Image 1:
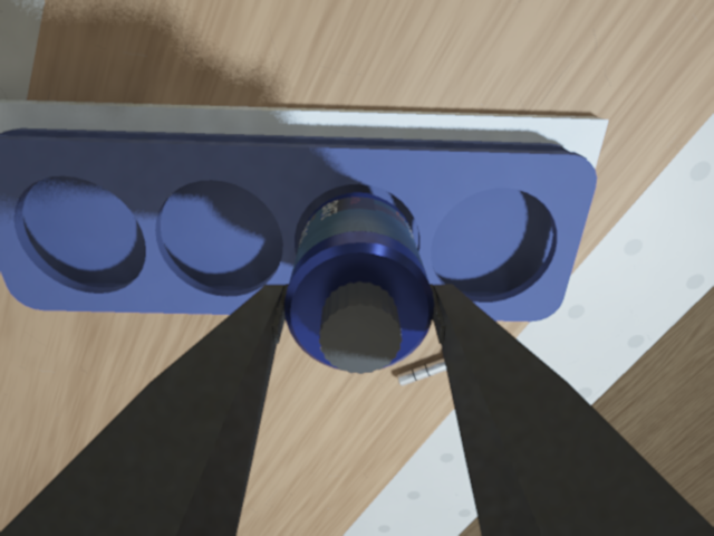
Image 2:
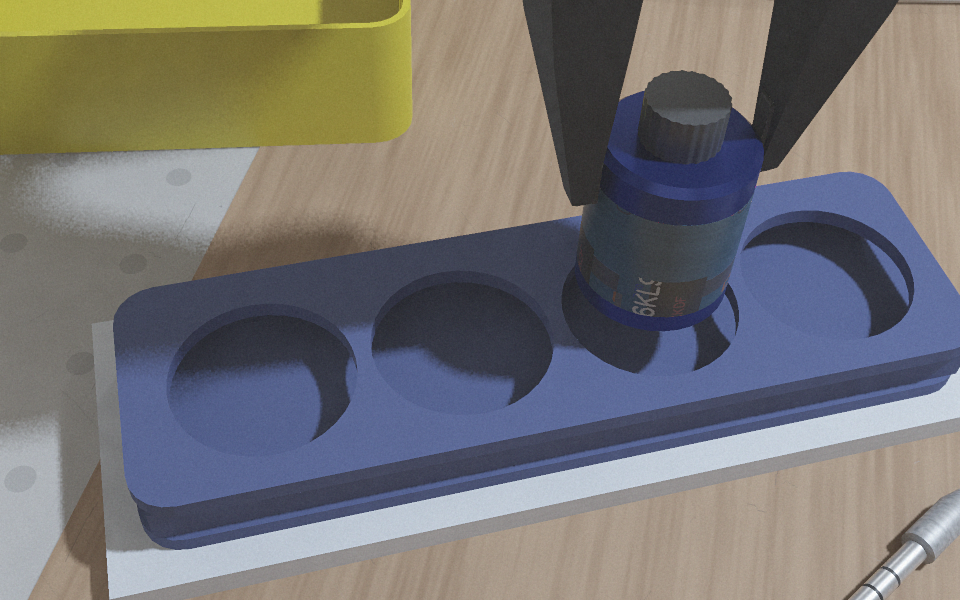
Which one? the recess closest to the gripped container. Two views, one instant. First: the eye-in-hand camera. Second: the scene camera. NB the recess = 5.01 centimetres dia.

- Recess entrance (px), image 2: [650, 304]
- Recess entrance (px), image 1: [357, 245]
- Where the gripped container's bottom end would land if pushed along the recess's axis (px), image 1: [357, 237]
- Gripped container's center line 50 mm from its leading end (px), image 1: [359, 313]
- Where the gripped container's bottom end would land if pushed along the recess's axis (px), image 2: [645, 295]
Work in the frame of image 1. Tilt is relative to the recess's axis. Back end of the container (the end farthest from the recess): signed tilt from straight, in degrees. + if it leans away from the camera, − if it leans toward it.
-2°
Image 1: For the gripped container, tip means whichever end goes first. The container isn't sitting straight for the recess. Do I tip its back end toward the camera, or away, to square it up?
Away
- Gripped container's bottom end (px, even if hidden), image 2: [649, 278]
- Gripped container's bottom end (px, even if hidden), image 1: [357, 245]
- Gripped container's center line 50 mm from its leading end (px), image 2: [679, 140]
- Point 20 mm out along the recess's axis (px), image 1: [357, 268]
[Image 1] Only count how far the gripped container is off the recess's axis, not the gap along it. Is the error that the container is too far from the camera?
No
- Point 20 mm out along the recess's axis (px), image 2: [660, 256]
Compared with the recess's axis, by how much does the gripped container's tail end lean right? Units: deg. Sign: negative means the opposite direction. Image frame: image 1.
1
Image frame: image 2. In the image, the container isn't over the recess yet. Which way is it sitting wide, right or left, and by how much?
Left, 1.8 mm
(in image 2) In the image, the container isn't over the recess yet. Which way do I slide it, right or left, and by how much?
Right, 1.8 mm
